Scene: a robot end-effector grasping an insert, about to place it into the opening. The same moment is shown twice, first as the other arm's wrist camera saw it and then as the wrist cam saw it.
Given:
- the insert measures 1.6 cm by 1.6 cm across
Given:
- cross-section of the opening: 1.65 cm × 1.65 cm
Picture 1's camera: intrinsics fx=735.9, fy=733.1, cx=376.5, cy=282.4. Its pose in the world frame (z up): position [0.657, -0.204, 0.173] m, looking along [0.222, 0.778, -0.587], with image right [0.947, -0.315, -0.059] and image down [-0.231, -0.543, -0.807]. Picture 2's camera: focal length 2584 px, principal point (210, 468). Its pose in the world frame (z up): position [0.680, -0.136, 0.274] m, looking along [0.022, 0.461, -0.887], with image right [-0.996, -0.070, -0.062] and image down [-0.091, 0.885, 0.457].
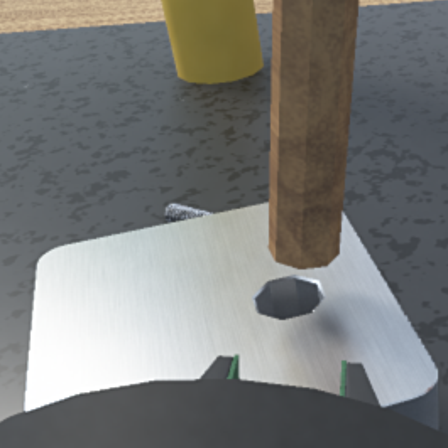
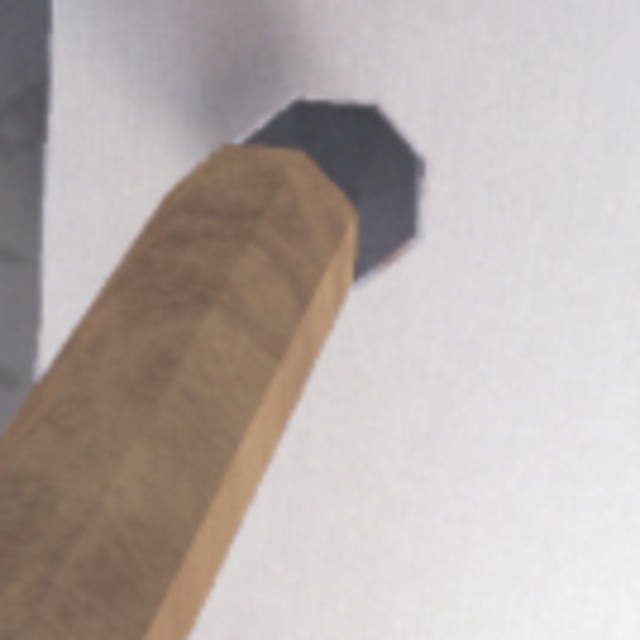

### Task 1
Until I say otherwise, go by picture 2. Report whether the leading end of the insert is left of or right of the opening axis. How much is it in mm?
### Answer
Left, 5 mm
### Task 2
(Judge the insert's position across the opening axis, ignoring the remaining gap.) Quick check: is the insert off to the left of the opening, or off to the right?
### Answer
It's off to the left.
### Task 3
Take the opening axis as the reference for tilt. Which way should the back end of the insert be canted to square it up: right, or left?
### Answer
It should be canted right.
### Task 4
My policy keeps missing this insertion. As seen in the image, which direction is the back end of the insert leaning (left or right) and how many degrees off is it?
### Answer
Left, 9.5 degrees
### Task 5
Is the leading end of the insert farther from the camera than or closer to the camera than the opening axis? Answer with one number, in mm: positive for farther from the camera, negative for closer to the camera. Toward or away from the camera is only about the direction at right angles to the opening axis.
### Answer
-1
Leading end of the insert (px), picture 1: (303, 251)
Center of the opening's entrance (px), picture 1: (288, 296)
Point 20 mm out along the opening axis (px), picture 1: (277, 229)
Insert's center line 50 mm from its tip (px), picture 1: (313, 44)
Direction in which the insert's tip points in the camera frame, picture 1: [-0.09, 0.84, 0.53]
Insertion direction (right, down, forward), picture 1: [0.06, 0.81, 0.59]
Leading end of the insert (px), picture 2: (260, 237)
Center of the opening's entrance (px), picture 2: (327, 193)
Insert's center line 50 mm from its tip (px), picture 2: (102, 515)
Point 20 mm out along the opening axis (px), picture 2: (321, 283)
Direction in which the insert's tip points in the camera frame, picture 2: [0.23, -0.45, 0.87]
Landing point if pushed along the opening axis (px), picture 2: (266, 182)
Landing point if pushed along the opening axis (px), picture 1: (309, 292)
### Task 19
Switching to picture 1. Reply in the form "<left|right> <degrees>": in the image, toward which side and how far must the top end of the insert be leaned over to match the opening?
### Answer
left 9.3
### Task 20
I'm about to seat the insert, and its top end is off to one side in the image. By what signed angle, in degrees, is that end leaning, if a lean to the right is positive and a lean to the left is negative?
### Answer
9.3°
